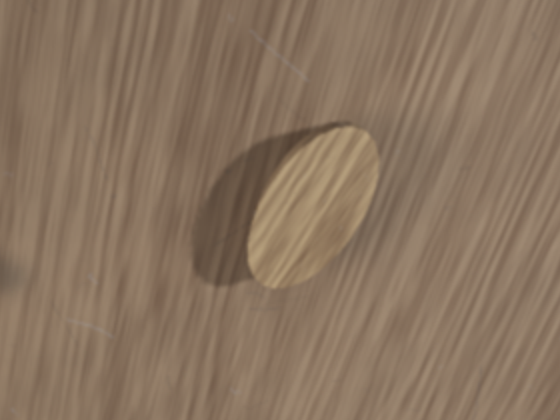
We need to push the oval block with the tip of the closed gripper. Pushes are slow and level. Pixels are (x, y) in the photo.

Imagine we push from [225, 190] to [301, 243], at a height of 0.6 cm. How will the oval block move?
It slides, and turns counterclockwise by about 50° (seen from above).

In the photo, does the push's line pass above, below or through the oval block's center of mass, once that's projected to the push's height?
Below it

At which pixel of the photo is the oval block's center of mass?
[310, 204]

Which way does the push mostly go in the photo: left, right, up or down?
right
